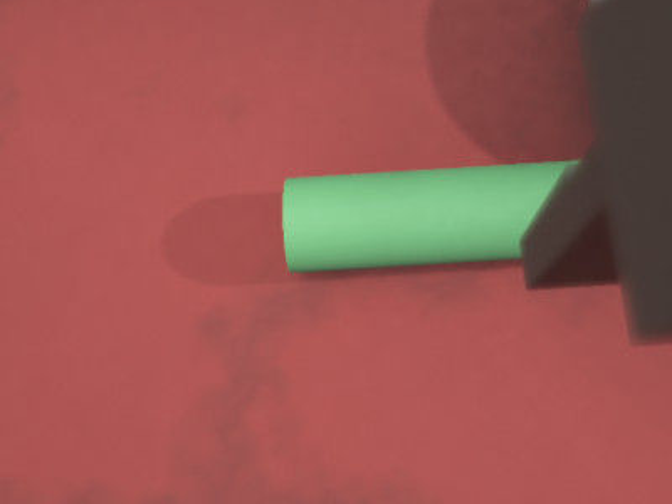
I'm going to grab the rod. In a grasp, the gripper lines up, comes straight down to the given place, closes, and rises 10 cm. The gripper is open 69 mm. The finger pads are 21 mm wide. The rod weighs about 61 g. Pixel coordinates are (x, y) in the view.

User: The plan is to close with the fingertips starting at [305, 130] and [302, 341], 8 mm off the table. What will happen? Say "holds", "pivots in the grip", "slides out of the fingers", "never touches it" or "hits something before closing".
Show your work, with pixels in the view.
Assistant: Way in: clear.
The fingers overlap it by 21 mm from their tips.
Width at the pads: 29 mm
Once gripped, the pads press on it head-on.
Weight: about 61 g
Center of mass: [447, 215], 45 mm horizontally from the middle of where it's gripped
The pads can hold that.
Answer: holds
